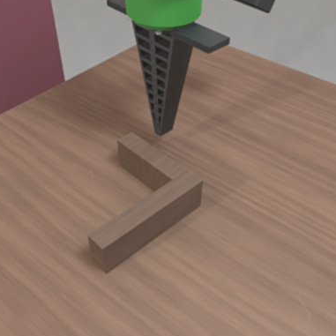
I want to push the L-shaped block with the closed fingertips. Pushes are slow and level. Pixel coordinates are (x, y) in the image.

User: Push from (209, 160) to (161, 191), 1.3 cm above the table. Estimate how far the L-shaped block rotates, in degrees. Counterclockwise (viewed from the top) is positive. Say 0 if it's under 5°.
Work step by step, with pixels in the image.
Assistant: In the image, it goes mostly left.
The center of mass is at (150, 196).
The push's line passes through the center of mass.
Pushing left, through the center of mass, slides it with almost no turn.
Answer: 0
